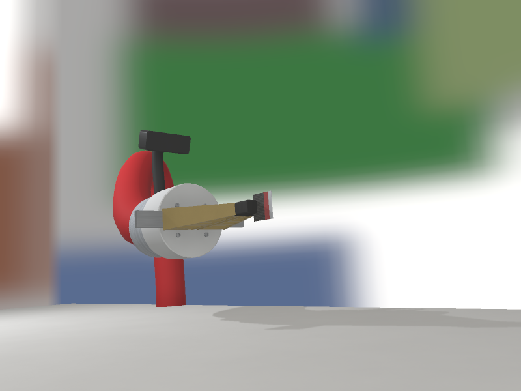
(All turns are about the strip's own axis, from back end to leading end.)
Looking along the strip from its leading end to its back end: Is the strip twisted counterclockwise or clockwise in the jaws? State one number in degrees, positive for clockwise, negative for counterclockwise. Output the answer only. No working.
0.0
